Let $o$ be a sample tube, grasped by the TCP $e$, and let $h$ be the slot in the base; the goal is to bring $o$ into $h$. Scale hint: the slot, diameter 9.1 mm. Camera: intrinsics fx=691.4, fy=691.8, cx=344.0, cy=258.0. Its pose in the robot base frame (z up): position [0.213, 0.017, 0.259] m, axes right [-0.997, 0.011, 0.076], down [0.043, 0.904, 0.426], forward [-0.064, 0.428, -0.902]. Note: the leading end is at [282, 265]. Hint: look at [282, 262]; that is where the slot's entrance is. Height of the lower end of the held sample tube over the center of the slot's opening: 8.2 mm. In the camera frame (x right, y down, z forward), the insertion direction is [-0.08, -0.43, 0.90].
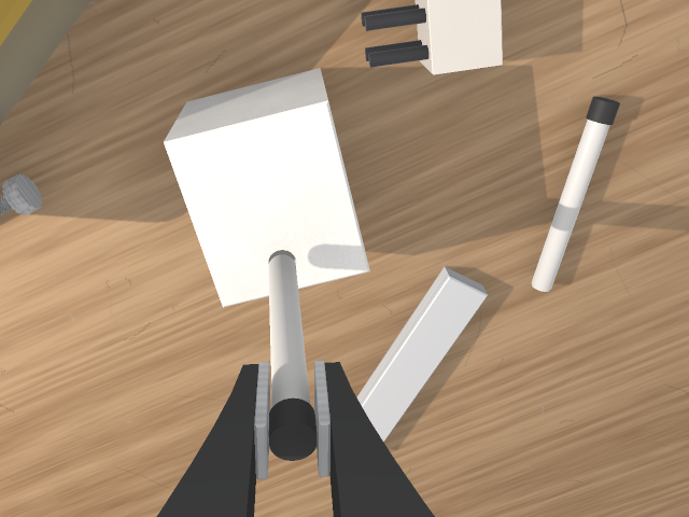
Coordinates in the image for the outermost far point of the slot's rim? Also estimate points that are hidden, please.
[282, 275]

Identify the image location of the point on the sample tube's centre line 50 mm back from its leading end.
[288, 357]

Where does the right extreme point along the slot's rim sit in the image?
[296, 262]

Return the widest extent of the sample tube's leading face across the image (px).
25 px

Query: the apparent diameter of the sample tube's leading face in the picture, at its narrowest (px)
22 px

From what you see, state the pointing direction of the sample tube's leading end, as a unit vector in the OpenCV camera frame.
[-0.11, -0.45, 0.89]

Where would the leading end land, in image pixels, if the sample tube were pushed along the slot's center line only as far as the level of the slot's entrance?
[282, 254]

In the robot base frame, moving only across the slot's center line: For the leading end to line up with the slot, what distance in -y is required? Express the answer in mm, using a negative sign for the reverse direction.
-2.9

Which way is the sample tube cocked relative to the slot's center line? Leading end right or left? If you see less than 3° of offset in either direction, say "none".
none

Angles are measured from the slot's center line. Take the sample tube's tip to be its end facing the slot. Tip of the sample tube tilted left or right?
Left

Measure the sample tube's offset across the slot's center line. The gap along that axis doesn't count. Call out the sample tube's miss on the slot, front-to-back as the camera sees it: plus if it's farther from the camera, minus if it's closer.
-2.9 mm

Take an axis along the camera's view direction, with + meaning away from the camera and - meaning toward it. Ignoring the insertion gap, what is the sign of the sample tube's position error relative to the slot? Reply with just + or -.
-

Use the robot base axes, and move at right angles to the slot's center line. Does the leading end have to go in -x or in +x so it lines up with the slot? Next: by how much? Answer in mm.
+x, 0.1 mm

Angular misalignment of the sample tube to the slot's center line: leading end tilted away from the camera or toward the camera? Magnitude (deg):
toward, 1.4°

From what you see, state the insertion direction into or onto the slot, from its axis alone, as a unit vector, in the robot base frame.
[0.00, 0.00, -1.00]

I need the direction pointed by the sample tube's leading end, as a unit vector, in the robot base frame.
[0.03, -0.03, -1.00]
